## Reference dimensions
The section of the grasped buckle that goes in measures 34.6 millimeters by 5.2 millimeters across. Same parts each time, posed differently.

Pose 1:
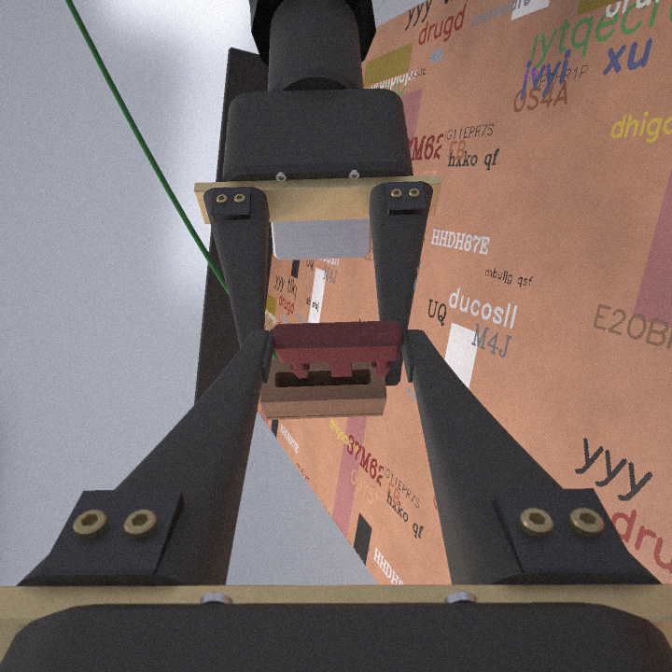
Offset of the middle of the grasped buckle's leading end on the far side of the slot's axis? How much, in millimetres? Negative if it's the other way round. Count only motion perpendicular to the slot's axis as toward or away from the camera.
-1.4
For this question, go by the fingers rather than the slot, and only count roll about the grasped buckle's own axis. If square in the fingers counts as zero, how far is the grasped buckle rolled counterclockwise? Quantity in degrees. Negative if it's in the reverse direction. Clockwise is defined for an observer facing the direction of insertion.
0
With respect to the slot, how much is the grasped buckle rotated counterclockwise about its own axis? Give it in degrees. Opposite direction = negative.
-2
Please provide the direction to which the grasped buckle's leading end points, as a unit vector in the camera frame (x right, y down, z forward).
[0.06, 0.40, 0.92]
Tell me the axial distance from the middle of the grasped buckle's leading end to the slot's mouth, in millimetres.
11.0 mm

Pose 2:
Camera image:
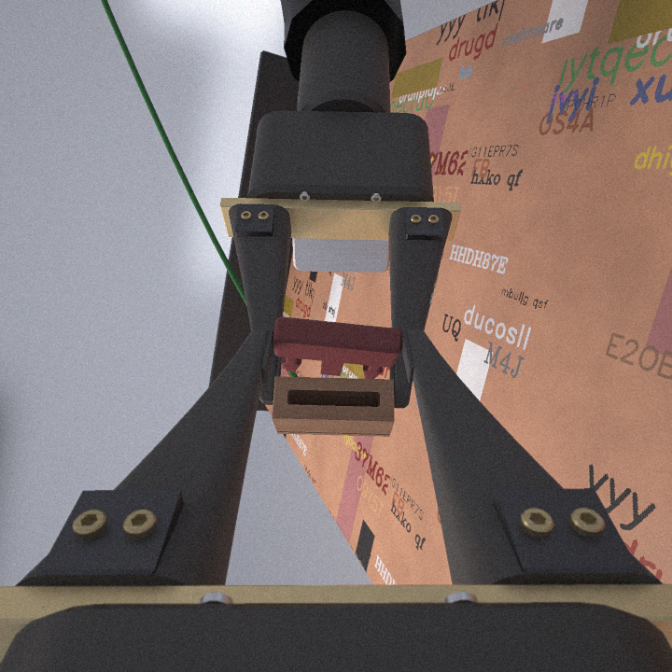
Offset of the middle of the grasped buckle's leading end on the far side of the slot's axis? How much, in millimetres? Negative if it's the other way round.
3.9
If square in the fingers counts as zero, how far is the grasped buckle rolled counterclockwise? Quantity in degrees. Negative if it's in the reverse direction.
-4
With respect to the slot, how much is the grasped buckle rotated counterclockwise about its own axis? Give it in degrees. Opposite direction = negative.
-2
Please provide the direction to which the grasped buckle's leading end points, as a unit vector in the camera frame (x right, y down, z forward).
[-0.09, 0.37, 0.92]
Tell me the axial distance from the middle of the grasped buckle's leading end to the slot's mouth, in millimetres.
20.8 mm

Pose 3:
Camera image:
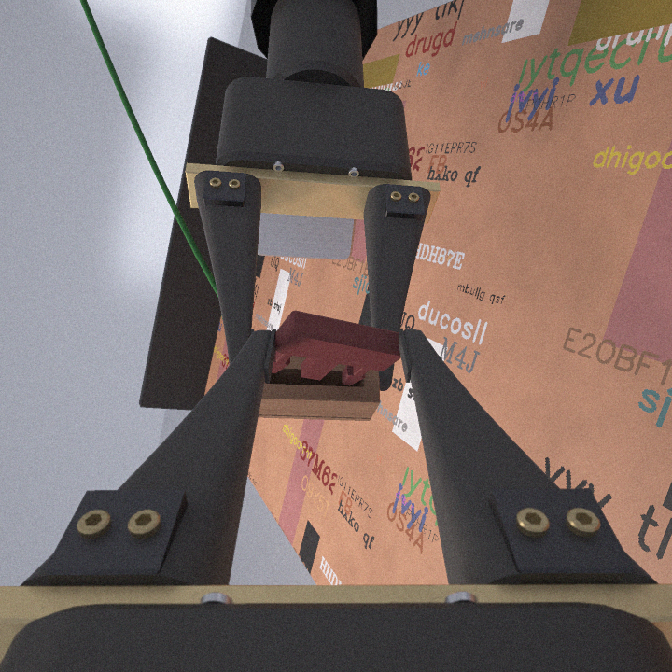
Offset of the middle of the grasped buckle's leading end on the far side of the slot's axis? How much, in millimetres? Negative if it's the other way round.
-0.5
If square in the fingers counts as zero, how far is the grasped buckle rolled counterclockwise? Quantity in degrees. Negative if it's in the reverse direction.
1
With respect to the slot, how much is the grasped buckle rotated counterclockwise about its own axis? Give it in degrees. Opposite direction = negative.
0
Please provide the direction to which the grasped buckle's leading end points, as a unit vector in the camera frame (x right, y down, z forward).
[-0.42, 0.42, 0.80]
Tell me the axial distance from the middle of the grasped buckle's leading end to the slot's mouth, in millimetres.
5.1 mm

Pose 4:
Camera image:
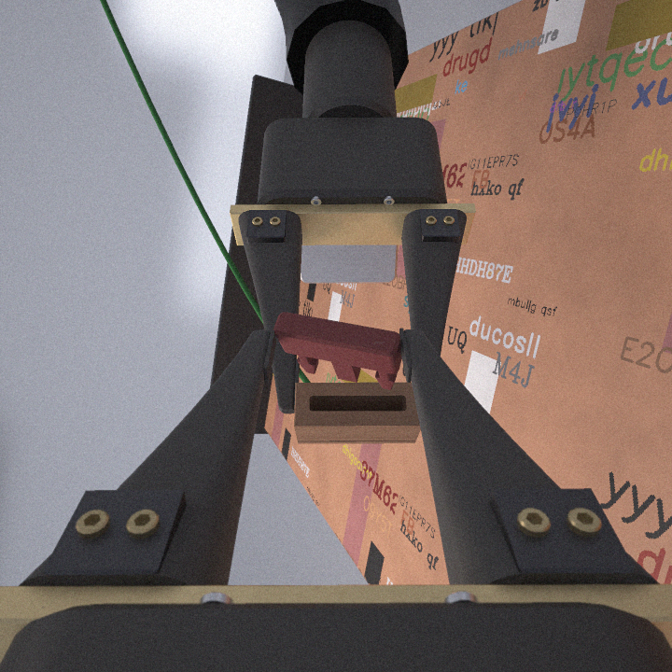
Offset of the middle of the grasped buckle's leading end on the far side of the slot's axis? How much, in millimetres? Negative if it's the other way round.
5.3
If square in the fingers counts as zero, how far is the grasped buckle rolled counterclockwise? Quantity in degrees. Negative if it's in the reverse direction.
-16
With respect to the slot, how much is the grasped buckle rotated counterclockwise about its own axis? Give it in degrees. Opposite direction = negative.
-16
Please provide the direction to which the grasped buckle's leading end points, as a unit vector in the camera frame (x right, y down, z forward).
[0.16, 0.45, 0.88]
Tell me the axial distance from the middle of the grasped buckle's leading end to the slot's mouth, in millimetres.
13.7 mm

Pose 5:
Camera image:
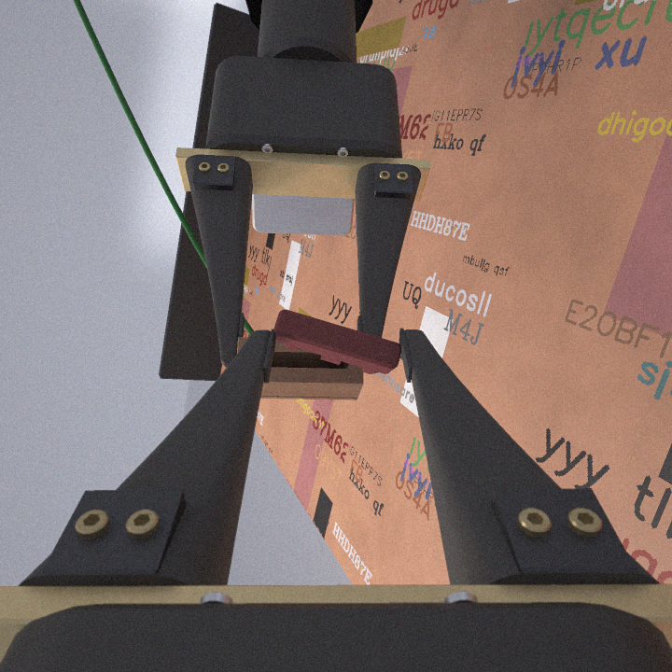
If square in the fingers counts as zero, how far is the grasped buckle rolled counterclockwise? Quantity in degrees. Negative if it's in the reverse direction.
-16
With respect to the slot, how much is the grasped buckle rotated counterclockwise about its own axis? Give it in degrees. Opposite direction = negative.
-15
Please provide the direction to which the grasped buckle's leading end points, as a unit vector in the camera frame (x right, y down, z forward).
[-0.07, 0.19, 0.98]
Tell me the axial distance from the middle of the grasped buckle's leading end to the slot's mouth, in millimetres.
7.1 mm

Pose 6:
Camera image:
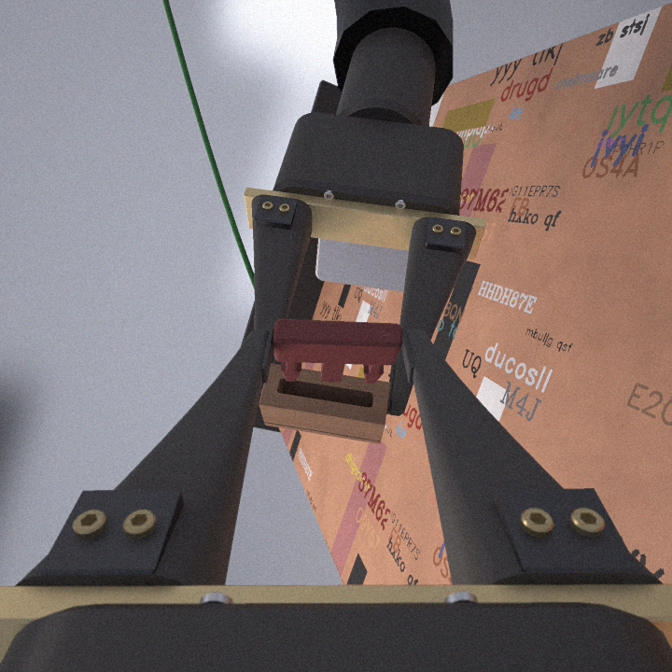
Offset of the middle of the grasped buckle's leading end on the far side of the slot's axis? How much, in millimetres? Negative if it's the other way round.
1.2
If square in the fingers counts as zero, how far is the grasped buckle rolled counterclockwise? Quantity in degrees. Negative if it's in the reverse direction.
0
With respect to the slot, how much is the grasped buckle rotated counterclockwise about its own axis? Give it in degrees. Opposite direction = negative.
10
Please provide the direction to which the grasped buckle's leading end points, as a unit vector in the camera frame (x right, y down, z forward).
[-0.08, 0.47, 0.88]
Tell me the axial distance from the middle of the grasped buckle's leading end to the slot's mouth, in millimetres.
12.2 mm

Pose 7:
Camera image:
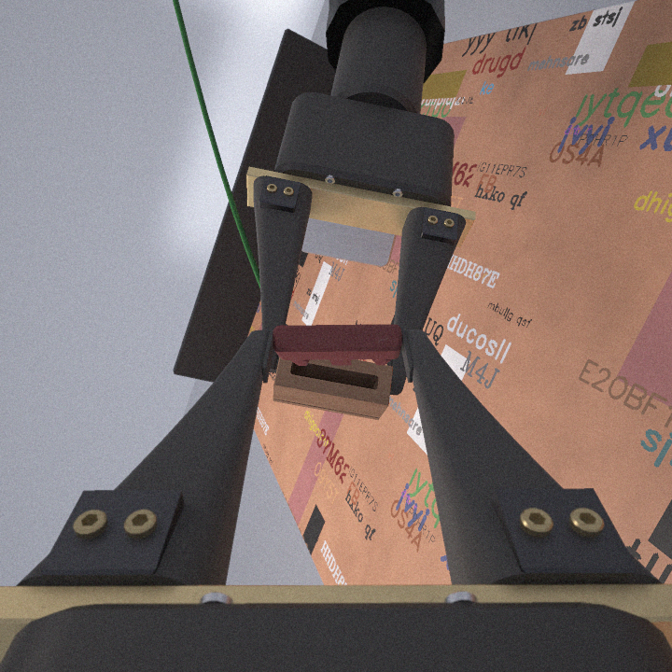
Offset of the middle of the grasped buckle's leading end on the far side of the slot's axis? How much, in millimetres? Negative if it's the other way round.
-3.3
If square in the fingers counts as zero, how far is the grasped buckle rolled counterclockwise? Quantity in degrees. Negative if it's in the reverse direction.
0
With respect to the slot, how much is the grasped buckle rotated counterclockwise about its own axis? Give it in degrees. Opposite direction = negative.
9
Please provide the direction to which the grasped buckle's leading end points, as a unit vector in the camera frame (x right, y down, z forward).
[0.06, 0.23, 0.97]
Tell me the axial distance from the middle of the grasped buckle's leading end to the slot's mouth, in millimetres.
26.7 mm

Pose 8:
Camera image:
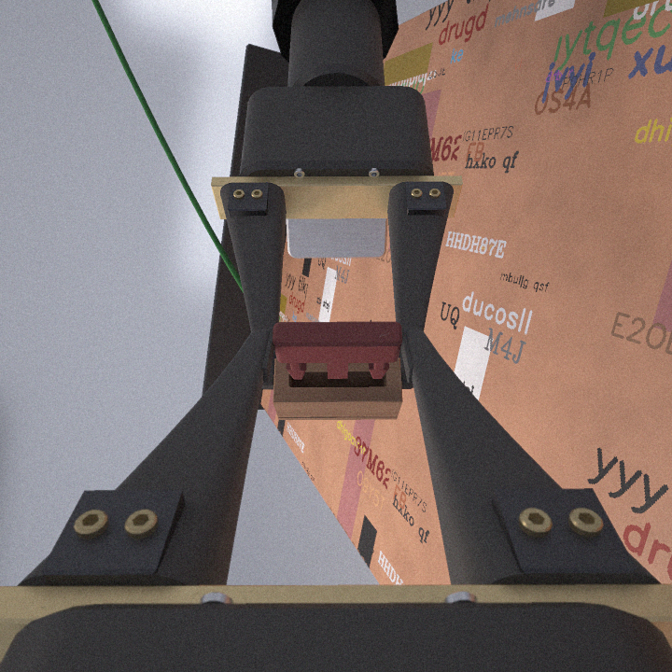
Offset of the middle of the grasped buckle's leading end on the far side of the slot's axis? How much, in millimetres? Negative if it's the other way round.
0.0
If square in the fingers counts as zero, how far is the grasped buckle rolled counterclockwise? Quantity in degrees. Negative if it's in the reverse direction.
0
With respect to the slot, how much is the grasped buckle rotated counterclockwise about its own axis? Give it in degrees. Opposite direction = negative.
0
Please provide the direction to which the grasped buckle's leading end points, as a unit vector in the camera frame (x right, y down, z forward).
[0.00, 0.42, 0.91]
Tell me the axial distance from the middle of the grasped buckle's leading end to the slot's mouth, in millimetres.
7.1 mm
